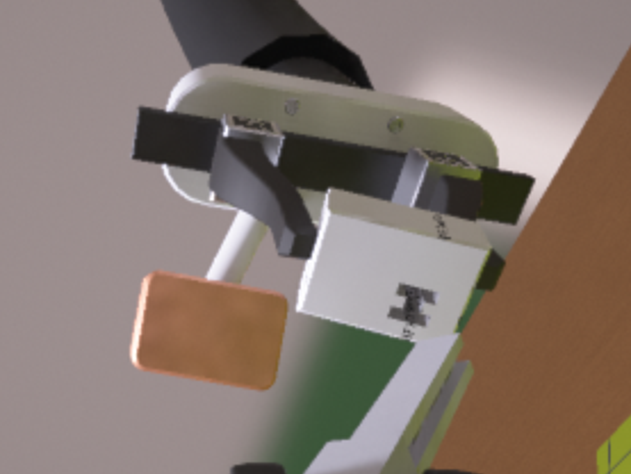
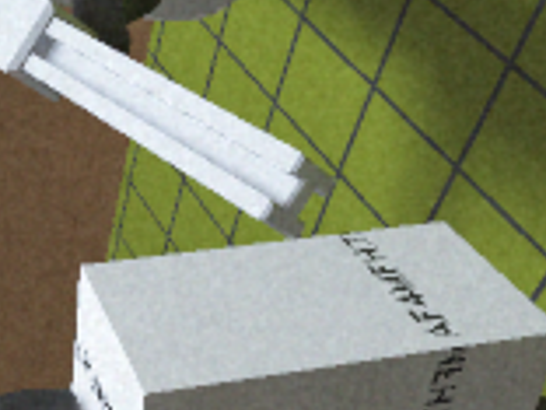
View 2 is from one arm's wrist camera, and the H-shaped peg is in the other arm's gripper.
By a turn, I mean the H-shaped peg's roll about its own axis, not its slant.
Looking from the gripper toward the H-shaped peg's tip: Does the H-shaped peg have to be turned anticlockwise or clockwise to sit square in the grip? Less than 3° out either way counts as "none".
Clockwise
